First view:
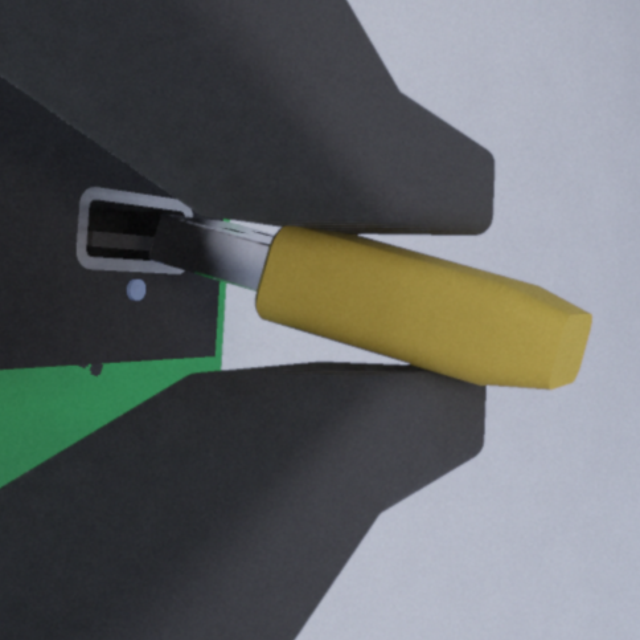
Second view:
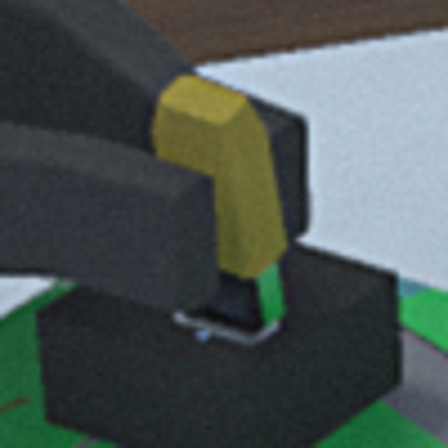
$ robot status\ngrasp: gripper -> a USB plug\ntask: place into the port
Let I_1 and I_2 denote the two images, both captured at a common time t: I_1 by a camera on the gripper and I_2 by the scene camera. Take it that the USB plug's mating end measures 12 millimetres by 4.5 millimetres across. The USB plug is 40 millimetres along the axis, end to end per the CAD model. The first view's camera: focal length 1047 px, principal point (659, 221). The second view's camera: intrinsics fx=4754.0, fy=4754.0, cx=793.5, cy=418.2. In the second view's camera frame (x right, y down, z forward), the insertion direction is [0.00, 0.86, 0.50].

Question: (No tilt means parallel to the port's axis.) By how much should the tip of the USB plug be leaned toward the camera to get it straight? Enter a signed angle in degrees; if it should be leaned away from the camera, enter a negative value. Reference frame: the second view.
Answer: 13.9°
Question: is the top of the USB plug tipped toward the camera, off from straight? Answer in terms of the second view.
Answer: yes
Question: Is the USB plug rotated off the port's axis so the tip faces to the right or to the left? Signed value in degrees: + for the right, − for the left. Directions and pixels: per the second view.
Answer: 4.8
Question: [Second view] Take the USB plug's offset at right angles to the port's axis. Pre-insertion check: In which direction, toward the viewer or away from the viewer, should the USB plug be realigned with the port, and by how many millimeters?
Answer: Away from the viewer, 2.5 mm
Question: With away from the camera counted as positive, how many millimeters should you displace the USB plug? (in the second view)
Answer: 2.5 mm
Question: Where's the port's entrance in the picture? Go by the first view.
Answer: (138, 232)
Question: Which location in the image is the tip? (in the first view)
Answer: (191, 239)
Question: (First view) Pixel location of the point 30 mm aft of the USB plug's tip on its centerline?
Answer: (474, 321)
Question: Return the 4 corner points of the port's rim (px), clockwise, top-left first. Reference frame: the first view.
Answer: (89, 198), (185, 211), (182, 263), (84, 256)
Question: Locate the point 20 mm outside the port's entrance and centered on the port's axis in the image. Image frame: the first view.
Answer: (325, 234)
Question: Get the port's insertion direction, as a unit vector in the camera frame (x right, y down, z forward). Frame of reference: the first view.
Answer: [-0.97, -0.01, 0.24]
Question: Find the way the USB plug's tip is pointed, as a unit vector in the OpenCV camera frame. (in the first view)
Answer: [-0.95, -0.25, 0.17]
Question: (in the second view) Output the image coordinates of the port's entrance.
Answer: (226, 320)
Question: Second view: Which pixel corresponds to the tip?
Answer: (242, 308)
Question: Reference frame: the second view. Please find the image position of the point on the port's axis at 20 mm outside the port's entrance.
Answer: (217, 197)
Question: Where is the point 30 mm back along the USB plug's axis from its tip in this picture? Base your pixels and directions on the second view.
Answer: (213, 152)
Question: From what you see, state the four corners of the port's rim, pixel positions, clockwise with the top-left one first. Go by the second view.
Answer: (180, 317), (202, 302), (273, 324), (251, 339)
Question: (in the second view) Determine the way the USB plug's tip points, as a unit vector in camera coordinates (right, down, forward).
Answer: [0.05, 0.71, 0.70]
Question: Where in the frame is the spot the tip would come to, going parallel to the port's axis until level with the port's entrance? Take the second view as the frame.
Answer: (244, 328)
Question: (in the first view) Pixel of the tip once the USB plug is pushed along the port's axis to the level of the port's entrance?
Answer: (163, 239)
